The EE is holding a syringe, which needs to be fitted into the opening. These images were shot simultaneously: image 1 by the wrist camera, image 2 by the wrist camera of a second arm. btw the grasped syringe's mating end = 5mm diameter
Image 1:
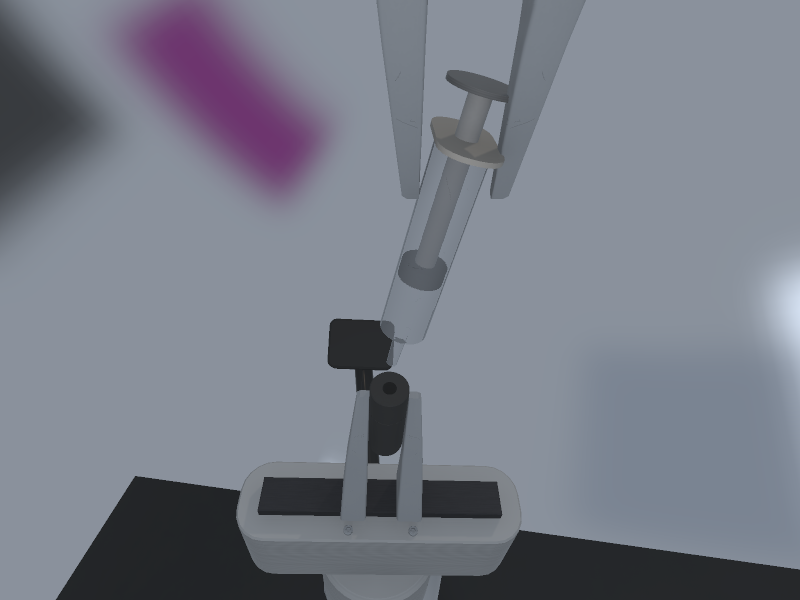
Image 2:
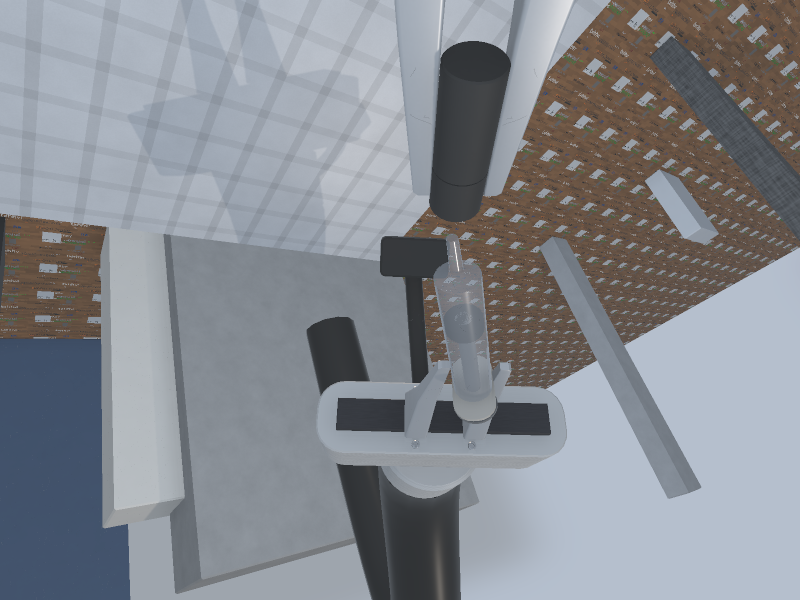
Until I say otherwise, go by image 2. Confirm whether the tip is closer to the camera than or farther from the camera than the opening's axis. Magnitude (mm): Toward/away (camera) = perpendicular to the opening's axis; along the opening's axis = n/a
closer, 4 mm
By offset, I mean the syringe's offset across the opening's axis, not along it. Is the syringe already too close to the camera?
Yes
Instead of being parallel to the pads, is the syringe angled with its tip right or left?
left
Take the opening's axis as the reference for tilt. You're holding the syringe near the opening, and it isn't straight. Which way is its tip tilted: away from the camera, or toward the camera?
away
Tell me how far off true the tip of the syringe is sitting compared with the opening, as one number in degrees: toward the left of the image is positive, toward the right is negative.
13°
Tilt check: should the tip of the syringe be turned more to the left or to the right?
right
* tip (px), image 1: (391, 362)
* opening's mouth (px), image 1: (389, 388)
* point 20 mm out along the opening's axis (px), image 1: (392, 360)
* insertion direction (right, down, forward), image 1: [-0.06, 0.65, 0.76]
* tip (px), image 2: (452, 237)
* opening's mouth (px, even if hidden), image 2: (454, 202)
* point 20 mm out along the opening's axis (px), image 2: (449, 241)
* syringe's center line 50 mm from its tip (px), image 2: (465, 333)
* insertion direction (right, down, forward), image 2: [0.00, -0.51, -0.86]
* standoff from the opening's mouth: 13 mm
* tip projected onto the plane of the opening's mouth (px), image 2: (455, 212)
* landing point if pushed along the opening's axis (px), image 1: (390, 379)
